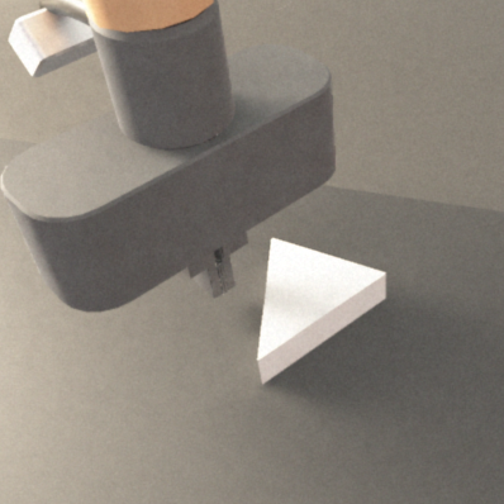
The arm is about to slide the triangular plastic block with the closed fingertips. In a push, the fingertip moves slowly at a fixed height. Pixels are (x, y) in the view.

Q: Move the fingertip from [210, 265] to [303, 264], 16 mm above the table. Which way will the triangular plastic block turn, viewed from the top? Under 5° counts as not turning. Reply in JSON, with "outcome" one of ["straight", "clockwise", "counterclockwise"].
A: {"outcome": "clockwise"}

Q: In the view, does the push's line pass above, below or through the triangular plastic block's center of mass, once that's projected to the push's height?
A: Above it

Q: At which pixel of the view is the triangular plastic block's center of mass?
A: [307, 300]

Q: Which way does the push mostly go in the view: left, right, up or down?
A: right
